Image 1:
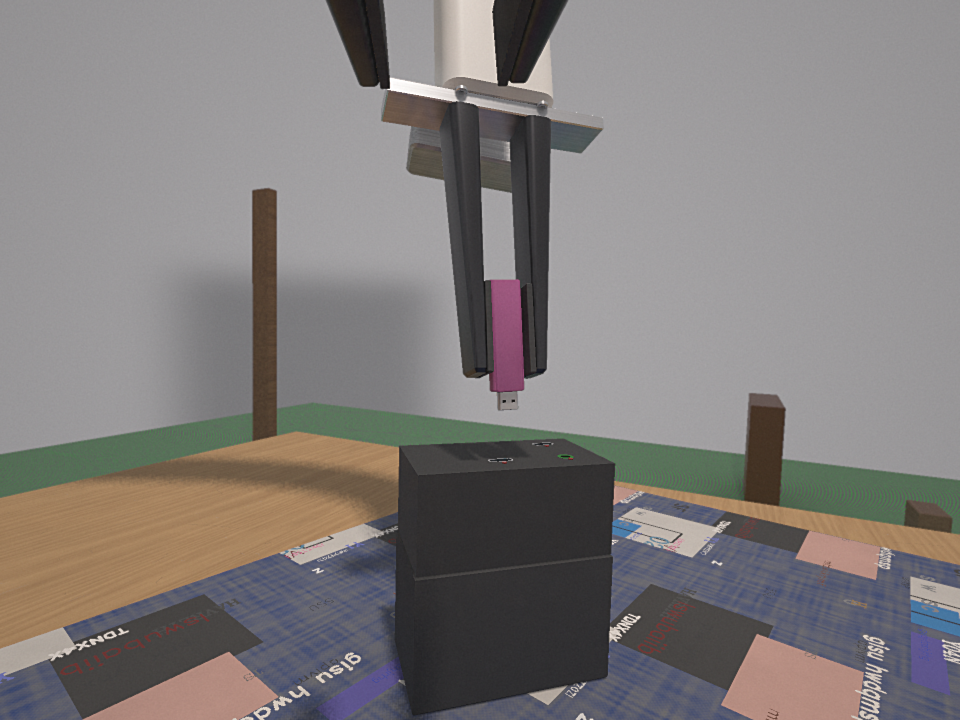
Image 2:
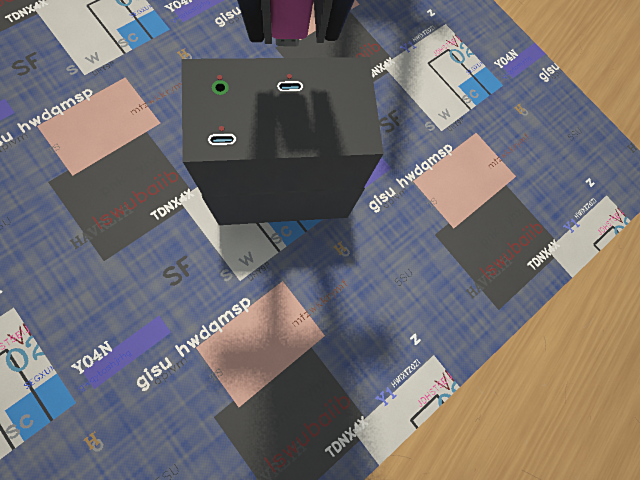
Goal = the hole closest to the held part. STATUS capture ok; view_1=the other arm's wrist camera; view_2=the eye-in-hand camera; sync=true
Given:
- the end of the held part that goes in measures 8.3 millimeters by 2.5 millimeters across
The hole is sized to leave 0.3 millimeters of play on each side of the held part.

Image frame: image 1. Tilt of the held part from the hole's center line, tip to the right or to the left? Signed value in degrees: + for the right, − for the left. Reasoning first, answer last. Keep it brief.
Tip at x=507, y=409
30 mm back along its center line: x=504, y=330
If it were straight, that would be at x=510, y=330
The difference has a component of 5.6 px to the left
At about 2.66 px/mm, that's 5.6 / 2.66 = 2.1 mm
Its rear end leans asin(2.1 / 30) = 4° that way, so its tip points to the right
Answer: 4

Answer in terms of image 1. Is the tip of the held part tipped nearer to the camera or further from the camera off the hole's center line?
Nearer

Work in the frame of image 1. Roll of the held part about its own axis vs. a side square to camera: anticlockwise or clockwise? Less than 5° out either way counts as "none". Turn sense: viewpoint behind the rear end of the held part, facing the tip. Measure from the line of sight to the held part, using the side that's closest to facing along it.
Anticlockwise

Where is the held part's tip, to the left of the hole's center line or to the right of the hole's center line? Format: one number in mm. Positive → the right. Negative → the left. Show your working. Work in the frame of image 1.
Tip at x=507, y=409, hole at x=500, y=460
Gap along the axis ≈ 20.0 mm
Pushed straight in, it lands at x=506, y=461
Its miss has a component of 5.7 px to the right
Scale that way ≈ 2.62 px/mm
Offset = 5.7 / 2.62 = 2.2 mm
Answer: 2.2

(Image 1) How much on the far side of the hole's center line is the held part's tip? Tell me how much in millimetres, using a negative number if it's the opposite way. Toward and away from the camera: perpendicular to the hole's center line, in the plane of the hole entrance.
-2.2

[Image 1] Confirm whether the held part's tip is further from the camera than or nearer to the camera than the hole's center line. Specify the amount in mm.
2.2 mm nearer
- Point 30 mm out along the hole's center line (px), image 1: x=502, y=382
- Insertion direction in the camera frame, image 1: [-0.03, 1.00, 0.07]
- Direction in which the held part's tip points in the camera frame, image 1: [0.04, 1.00, -0.02]
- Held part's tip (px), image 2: x=287, y=43
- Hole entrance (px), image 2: x=290, y=86
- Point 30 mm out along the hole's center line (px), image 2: x=292, y=28
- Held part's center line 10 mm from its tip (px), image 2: x=289, y=23
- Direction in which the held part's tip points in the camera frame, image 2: [-0.14, 0.13, 0.98]
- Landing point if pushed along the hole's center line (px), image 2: x=286, y=80

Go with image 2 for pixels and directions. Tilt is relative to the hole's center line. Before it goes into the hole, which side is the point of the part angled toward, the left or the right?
It's angled toward the left.

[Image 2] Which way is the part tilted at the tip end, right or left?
Left
